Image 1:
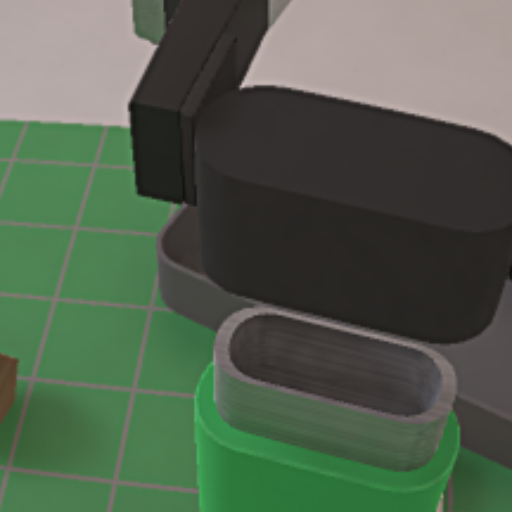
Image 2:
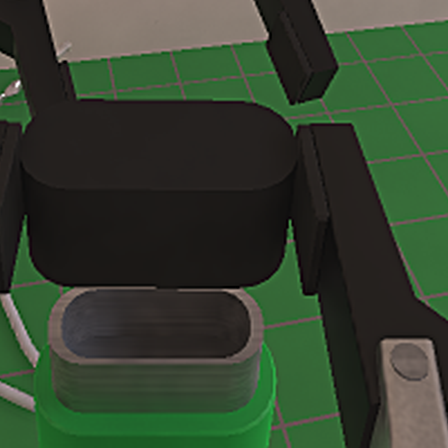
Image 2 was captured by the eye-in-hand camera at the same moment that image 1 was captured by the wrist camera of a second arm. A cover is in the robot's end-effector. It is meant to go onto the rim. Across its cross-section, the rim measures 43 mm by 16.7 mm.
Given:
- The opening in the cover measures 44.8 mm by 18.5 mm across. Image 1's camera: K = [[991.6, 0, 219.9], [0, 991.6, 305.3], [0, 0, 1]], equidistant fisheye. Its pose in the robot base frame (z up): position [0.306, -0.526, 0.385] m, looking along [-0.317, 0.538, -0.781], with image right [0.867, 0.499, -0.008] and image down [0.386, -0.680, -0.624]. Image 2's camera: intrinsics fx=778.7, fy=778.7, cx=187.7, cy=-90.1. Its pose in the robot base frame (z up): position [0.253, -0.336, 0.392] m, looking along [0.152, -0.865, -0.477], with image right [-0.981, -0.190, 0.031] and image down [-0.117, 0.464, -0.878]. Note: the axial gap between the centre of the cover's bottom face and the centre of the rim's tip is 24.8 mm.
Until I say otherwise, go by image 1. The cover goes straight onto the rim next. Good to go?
Yes. It's lined up and straight, so push it straight on.
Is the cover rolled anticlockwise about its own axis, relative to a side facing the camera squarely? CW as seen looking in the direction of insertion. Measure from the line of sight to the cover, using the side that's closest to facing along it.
No
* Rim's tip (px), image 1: [335, 363]
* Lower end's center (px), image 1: [348, 270]
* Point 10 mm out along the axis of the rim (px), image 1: [340, 328]
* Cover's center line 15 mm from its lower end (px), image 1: [358, 201]
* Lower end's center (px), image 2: [157, 238]
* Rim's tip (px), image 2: [156, 322]
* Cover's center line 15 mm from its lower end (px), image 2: [158, 181]
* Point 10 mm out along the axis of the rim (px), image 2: [157, 290]
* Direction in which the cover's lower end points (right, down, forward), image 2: [-0.03, 0.88, 0.48]
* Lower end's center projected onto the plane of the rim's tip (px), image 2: [156, 322]
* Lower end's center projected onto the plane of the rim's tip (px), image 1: [335, 363]
